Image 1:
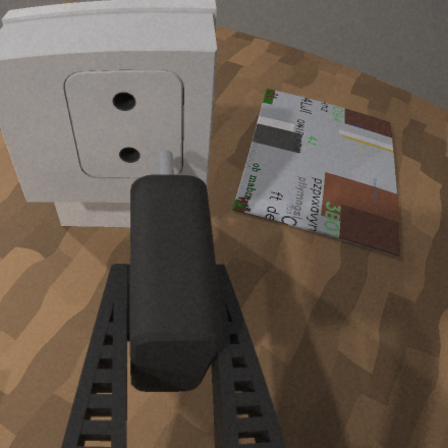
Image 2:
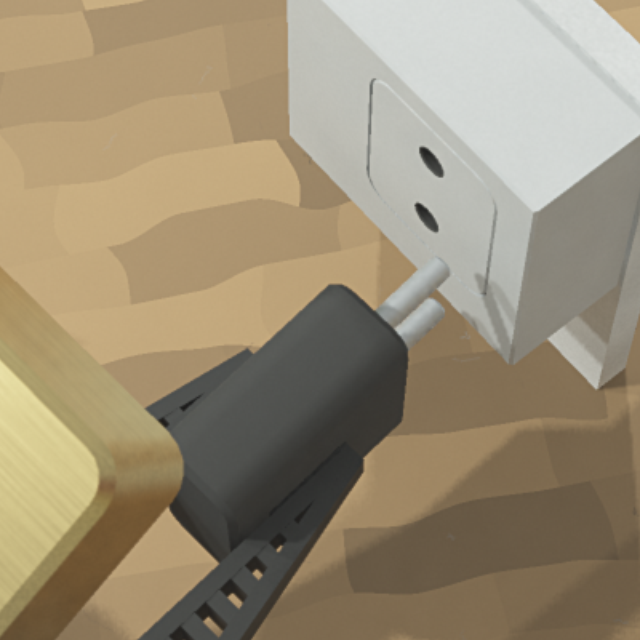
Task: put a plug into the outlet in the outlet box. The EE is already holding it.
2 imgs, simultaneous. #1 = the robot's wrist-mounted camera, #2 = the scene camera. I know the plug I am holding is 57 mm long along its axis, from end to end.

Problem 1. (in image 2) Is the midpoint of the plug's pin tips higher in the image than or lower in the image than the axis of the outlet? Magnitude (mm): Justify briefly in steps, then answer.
Tip at (440, 285), outlet at (429, 190)
Gap along the axis ≈ 5.2 mm
Pushed straight in, it lands at (463, 267)
Its miss has a component of 83.0 px down in the image
Scale that way ≈ 6.0 px/mm
Offset = 83.0 / 6.0 = 13.8 mm
Answer: 13.8 mm lower
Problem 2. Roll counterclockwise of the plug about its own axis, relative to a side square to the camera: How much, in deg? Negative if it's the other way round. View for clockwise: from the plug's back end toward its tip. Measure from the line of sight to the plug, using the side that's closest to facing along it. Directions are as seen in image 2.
13
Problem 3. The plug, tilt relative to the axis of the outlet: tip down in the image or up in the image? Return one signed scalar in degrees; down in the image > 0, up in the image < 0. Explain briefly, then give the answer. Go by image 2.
Tip at (440, 285)
50 mm back along its center line: (226, 486)
If it were straight, that would be at (207, 460)
The difference has a component of 32.5 px down in the image
At about 6.16 px/mm, that's 32.5 / 6.16 = 5.3 mm
Its back end leans asin(5.3 / 50) = 6° that way, so its tip points up in the image
Answer: -6
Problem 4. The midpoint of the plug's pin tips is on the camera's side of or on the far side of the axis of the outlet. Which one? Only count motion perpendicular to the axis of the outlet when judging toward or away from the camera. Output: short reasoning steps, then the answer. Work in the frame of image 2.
Image 2: tip at (440, 285), outlet at (429, 190)
Image 1: tip at (162, 177), outlet at (127, 129)
Let g be the gap along the axis, d the offset away from image 2's camera, and s the offset downward in image 2
s ≈ 13.8 mm
In image 2 it looks 8.0 mm out along the axis: 0.94 g + 0.34 d - 0.01 s = 8.0
In image 1 it looks 11.9 mm out along the axis: 0.62 g + 0.78 d + 0.11 s = 11.9
Solving: g = 5.4 mm, d = 9.0 mm
Answer: Far side
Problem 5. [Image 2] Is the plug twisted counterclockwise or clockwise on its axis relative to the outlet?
Clockwise
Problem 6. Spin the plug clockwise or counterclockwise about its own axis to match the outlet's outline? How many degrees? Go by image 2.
4° counterclockwise
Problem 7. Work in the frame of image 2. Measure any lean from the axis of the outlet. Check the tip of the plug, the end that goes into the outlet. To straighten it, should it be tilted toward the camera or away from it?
Away from it
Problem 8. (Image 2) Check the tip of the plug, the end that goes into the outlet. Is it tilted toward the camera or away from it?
Toward the camera
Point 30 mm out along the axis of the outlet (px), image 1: (113, 209)
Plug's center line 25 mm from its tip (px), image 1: (166, 250)
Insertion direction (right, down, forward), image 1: [0.09, -0.86, 0.51]
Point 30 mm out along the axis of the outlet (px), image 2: (288, 293)
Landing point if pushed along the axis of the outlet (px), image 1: (163, 165)
